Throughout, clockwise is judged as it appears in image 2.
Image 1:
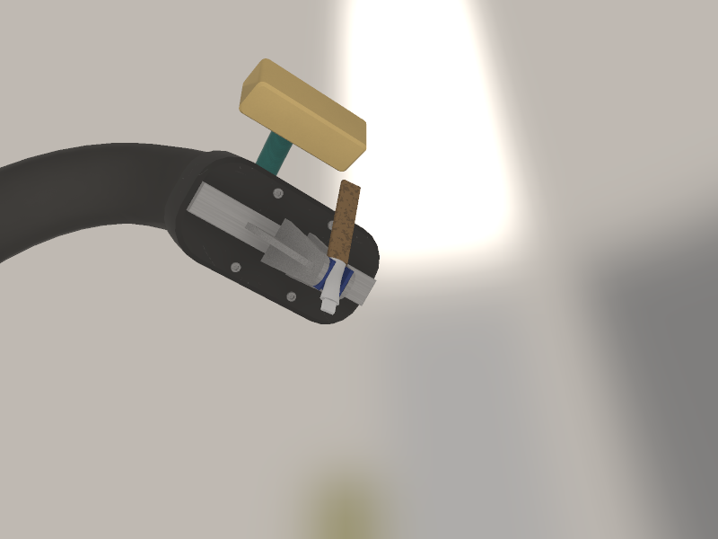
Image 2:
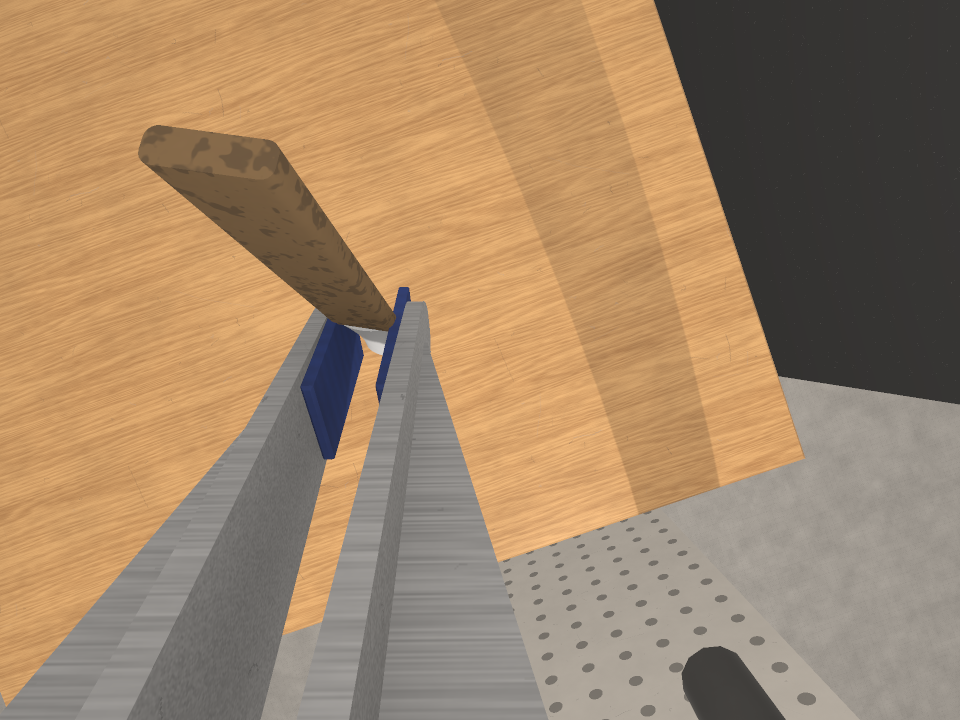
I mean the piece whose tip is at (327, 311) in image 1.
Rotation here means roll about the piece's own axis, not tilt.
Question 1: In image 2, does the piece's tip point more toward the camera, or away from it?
Away

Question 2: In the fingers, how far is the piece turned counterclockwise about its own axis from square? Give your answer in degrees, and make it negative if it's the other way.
-10
